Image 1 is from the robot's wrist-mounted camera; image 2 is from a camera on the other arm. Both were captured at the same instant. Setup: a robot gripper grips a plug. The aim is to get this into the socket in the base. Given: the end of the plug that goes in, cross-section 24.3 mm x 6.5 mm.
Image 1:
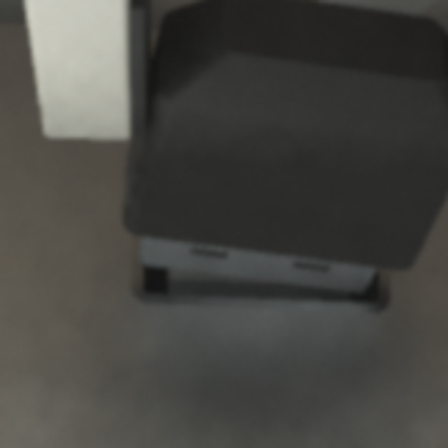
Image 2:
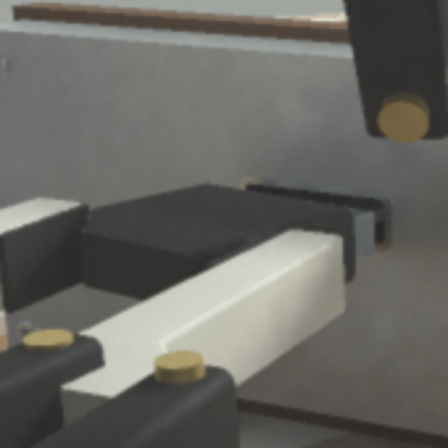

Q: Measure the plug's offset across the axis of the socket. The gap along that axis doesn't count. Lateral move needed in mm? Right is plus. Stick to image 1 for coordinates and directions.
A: 1 mm
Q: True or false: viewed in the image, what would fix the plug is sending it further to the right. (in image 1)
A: True
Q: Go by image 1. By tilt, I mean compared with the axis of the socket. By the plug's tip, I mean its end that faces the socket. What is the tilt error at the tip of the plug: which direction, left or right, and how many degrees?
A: Left, 9°
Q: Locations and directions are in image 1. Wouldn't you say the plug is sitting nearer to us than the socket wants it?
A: No
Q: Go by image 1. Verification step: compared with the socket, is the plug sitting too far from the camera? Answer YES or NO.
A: YES
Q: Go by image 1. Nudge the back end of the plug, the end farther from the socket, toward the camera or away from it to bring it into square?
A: Away from it
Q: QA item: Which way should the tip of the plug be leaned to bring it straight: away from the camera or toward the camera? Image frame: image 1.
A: The tip should be leaned 2° toward the camera.
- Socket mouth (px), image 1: (261, 270)
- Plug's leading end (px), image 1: (253, 253)
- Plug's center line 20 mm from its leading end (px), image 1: (294, 141)
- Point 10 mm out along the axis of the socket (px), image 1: (266, 213)
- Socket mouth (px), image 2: (314, 213)
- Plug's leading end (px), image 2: (312, 221)
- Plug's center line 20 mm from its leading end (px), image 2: (221, 246)
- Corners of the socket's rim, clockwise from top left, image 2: (245, 182), (384, 199), (385, 245), (247, 226)
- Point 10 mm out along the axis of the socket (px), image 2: (279, 229)
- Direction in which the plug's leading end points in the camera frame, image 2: [0.50, -0.22, 0.84]
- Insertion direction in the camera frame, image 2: [0.37, -0.29, 0.88]
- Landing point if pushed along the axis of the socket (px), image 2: (319, 218)
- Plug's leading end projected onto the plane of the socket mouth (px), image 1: (252, 264)
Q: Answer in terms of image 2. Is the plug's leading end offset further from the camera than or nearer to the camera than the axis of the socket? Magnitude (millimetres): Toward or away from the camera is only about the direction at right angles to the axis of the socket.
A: 1 mm nearer
